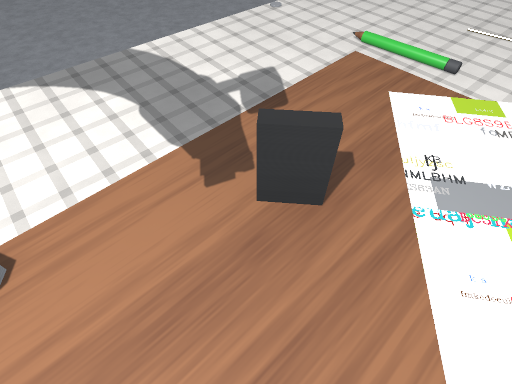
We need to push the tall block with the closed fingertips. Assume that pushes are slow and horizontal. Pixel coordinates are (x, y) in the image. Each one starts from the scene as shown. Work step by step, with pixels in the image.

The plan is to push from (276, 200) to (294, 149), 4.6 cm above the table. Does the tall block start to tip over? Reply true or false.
Center of mass: (293, 162)
The push is 4.6 cm up, and the edge of the base is 0.8 cm past the center of mass.
Tipping takes table friction over about 0.2, and most tables have more.
Answer: true

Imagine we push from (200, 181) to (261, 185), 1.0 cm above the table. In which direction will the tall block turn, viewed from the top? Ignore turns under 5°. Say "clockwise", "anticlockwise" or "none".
Center of mass: (293, 162)
The line of the push goes through the center of mass.
That leaves almost no lever to turn it.
Answer: none
